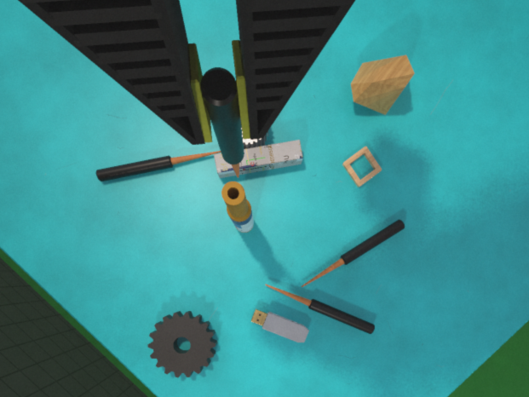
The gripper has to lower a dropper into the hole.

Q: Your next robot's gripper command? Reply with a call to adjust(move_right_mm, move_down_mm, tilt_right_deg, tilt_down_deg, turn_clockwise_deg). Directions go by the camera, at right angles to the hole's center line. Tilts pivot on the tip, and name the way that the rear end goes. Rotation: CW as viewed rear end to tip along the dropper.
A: adjust(-2.9, 9.4, -1, -2, 0)
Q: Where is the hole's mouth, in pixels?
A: (233, 193)
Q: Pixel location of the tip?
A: (238, 176)
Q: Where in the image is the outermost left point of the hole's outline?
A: (227, 193)
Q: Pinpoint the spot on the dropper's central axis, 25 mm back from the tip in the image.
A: (235, 165)
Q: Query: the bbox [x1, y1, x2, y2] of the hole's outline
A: [227, 187, 239, 199]
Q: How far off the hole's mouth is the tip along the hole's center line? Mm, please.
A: Hard to tell from nearly end-on: roughly 0 to 4 mm. A side view would settle it.
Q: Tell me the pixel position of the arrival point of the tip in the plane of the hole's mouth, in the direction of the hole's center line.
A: (238, 176)
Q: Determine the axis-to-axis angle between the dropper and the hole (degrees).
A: 2
